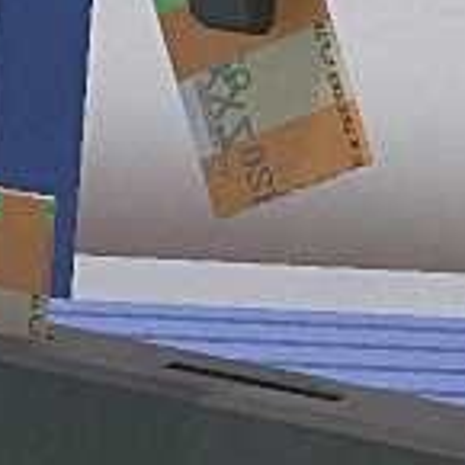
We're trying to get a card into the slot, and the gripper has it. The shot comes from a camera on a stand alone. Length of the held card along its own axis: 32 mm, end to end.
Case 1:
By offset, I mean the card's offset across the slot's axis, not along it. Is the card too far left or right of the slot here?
right
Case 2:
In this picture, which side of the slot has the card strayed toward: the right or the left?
It has strayed toward the right.
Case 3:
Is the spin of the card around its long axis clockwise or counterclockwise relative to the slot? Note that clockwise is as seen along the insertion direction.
clockwise
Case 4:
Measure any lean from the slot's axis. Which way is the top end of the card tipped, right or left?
It's tipped left.
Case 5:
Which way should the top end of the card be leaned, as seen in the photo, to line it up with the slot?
Right
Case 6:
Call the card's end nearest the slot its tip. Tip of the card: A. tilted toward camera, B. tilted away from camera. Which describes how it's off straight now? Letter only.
A
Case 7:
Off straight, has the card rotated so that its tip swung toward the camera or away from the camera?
Toward the camera
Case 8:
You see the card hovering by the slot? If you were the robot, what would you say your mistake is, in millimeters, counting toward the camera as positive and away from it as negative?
+4.2 mm
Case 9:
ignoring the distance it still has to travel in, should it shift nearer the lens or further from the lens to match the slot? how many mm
further from the lens, 4.2 mm
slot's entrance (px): [252, 381]
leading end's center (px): [294, 192]
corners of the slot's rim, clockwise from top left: [159, 365], [175, 361], [347, 396], [332, 401]
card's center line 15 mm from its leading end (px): [261, 80]
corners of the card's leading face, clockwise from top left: [216, 220], [365, 163], [374, 162], [225, 219]
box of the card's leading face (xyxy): [216, 162, 374, 220]
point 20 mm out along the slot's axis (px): [264, 229]
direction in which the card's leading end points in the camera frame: [0.27, 0.95, -0.13]
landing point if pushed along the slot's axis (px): [277, 390]
